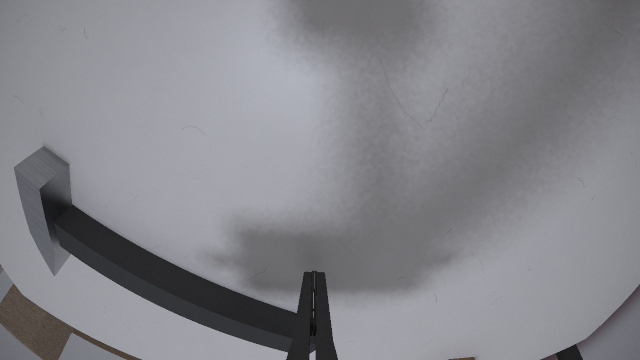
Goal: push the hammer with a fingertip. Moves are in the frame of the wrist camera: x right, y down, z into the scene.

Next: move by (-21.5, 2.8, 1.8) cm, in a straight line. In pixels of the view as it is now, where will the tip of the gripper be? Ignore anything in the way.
(64, 269)

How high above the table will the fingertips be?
0.6 cm

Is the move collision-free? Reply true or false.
false

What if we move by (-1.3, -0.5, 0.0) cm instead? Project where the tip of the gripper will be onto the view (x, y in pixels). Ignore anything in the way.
(287, 268)

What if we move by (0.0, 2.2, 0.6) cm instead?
(314, 310)
